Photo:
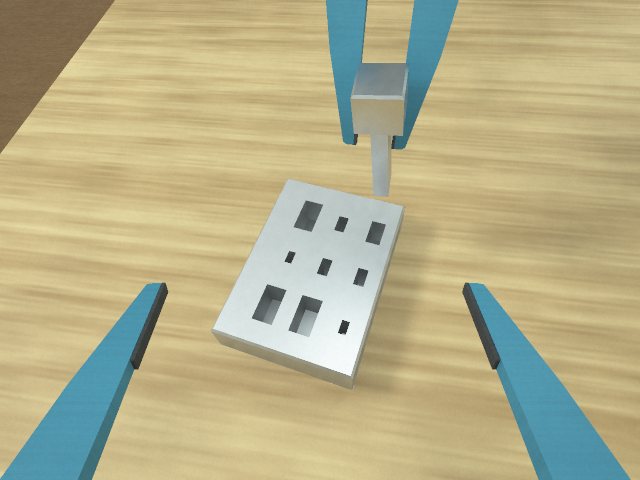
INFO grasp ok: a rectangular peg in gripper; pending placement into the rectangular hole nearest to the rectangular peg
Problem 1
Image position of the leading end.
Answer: (382, 185)
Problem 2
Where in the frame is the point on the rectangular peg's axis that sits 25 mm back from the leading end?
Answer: (381, 152)
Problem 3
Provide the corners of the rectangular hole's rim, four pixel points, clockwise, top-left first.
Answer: (372, 221), (386, 224), (379, 245), (365, 241)
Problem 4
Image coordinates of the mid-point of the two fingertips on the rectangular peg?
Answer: (373, 145)
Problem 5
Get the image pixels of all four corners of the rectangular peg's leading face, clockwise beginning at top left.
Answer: (377, 173), (391, 174), (388, 196), (373, 195)
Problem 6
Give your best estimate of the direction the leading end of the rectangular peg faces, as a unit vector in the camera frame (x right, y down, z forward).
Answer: [0.15, 0.50, 0.85]
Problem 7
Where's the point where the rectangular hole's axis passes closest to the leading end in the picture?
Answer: (379, 191)
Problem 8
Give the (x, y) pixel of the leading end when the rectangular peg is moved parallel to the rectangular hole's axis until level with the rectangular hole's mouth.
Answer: (377, 226)
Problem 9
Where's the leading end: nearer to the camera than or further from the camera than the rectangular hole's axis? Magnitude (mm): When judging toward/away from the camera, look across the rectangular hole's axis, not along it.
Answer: 5 mm further
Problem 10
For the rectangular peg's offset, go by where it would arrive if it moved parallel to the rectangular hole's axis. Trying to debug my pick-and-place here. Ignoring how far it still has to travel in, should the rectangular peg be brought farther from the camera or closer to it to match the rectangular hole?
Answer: Closer
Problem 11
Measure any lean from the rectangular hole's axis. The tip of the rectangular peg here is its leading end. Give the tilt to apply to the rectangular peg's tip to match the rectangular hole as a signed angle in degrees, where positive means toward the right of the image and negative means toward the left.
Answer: -5°
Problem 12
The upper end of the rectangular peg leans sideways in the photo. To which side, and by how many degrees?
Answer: Left, 5°
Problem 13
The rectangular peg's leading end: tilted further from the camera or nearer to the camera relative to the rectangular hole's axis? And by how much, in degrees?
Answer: 3° further
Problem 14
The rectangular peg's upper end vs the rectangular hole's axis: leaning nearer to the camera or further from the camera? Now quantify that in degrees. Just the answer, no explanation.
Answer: 3° nearer
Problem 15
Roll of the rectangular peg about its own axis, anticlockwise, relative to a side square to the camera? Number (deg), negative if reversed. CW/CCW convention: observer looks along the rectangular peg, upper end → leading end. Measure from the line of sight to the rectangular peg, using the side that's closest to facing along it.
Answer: -8
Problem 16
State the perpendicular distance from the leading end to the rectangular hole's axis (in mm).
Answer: 5
